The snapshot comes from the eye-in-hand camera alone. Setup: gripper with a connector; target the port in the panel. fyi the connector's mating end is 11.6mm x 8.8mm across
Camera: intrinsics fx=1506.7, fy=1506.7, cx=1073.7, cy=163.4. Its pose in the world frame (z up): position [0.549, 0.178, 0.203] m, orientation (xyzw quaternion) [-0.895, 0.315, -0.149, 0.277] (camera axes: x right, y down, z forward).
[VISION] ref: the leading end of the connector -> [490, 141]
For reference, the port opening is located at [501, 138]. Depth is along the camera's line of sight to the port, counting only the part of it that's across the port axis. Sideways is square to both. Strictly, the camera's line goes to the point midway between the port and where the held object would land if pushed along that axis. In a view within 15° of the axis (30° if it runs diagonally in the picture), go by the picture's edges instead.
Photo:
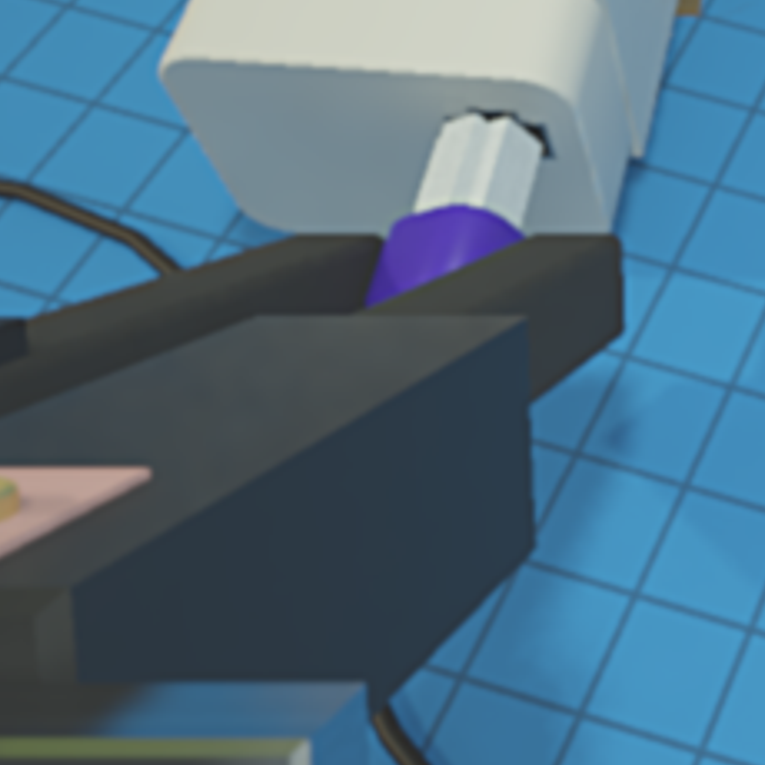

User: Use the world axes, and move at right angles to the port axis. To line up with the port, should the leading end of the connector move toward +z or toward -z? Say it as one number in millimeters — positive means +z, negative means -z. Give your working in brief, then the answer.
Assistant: Move to the right ≈ 1.2 mm, along [0.70, -0.61, -0.36]
Move further from the camera ≈ 3.2 mm, along [-0.27, 0.23, -0.93]
z: 1.2 × -0.36 + 3.2 × -0.93 = -3.4 mm
So: -3.4
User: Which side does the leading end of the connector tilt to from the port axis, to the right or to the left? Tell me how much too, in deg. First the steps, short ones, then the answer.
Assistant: Leading end at [490, 141]
10 mm back along its center line: [472, 203]
If it were straight, that would be at [472, 203]
The difference has a component of 0.0 px to the left
At about 8.35 px/mm, that's 0.0 / 8.35 = 0.0 mm
Its tail end leans asin(0.0 / 10) = 0° that way
So: 0°
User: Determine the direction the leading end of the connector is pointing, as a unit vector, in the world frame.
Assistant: [0.66, 0.75, 0.00]
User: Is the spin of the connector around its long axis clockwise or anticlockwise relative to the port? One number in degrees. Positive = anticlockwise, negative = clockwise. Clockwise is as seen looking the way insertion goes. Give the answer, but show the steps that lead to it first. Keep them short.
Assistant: Across its leading end, its midline runs from [467, 122] to [513, 159]
Matched to the port, that would run from [483, 120] to [497, 160]
So it's rolled about 29° anticlockwise
So: 29
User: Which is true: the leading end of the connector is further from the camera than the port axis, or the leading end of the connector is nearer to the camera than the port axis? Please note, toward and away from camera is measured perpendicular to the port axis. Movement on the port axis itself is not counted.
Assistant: Nearer
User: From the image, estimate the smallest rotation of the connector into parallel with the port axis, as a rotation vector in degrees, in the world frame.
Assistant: [0, 0, 0]
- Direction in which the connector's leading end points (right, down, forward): [0.01, -0.80, 0.59]
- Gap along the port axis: 3.1 mm
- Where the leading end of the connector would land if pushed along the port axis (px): [496, 122]
